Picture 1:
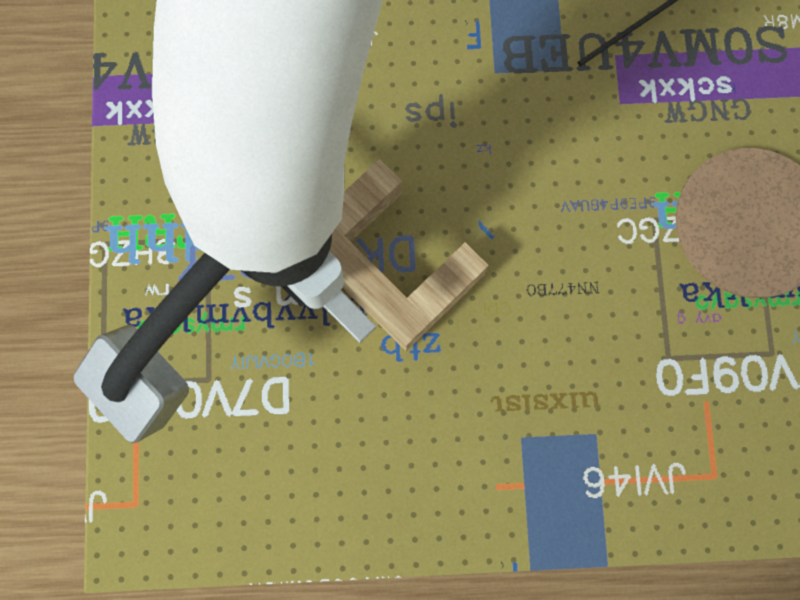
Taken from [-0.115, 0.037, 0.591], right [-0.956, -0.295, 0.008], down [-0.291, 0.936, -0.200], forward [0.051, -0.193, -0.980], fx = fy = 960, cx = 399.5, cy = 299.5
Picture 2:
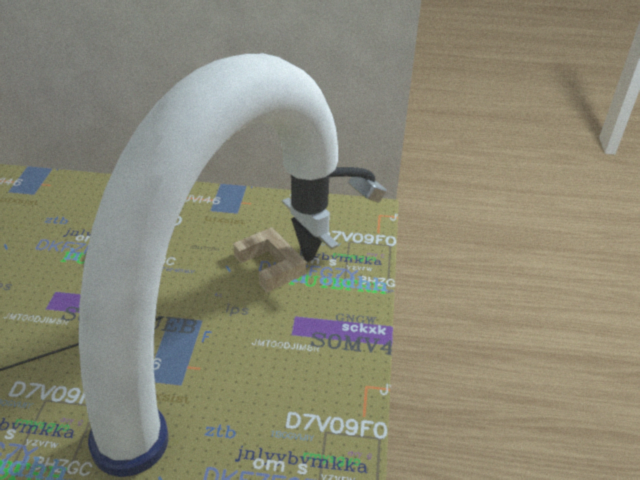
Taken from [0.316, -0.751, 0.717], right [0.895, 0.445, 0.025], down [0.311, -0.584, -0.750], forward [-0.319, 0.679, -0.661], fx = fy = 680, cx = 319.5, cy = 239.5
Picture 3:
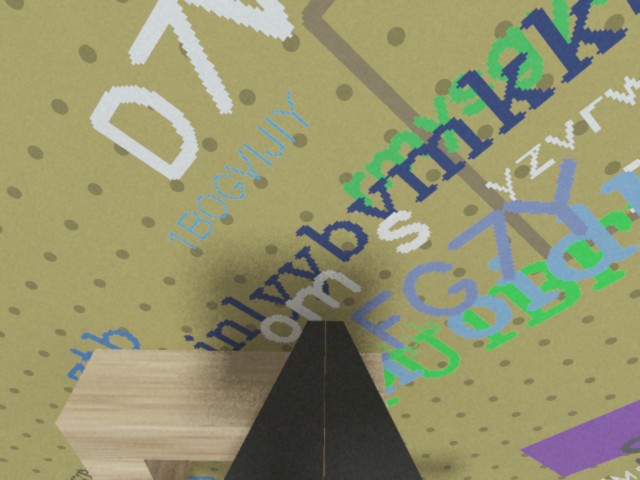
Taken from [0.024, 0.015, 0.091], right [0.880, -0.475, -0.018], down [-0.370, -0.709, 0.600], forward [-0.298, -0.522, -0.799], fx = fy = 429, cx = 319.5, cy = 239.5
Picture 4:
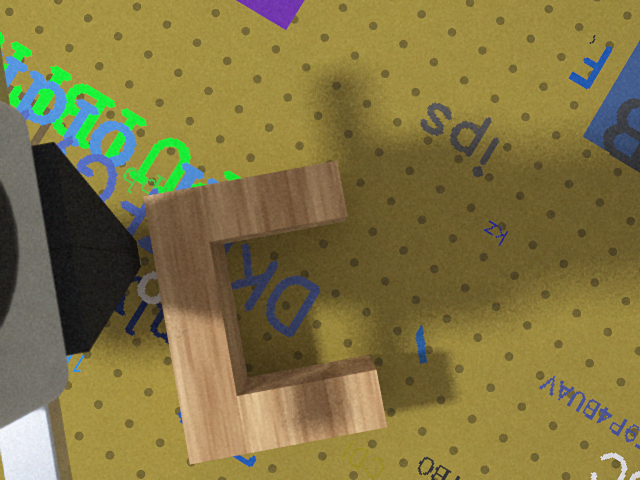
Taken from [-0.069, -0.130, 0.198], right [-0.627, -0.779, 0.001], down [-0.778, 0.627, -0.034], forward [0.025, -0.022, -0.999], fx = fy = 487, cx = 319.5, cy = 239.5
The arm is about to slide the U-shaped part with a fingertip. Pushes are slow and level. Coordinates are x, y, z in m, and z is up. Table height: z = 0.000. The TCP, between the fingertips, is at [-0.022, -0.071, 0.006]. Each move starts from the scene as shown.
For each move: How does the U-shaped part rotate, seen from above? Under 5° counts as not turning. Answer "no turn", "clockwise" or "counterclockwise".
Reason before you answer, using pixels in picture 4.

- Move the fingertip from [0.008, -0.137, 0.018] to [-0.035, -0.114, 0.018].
Center of mass: [250, 310]
Path: [203, 82] to [226, 210]
Looking along the push, its line passes 0.001 m right of the center of mass.
That leaves almost no lever to turn it.
Answer: no turn

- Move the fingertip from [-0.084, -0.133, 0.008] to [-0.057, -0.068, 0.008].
Center of mass: [250, 310]
Path: [348, 281] to [174, 332]
The line of the push goes through the center of mass.
That leaves almost no lever to turn it.
Answer: no turn

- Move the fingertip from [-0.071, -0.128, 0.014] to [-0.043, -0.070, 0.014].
Center of mass: [250, 310]
Path: [318, 264] to [150, 302]
Looking along the push, its line passes 0.011 m right of the center of mass.
Pushing on the right turns it counterclockwise.
Answer: counterclockwise

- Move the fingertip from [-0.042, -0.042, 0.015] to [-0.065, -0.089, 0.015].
Center of mass: [250, 310]
Path: [88, 346] to [227, 316]
The line of the push goes through the center of mass.
That leaves almost no lever to turn it.
Answer: no turn

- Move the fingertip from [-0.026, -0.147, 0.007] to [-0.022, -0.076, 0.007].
Center of mass: [250, 310]
Path: [284, 143] to [136, 248]
Looking along the push, its line passes 0.045 m right of the center of mass.
Pushing on the right turns it counterclockwise.
Answer: counterclockwise
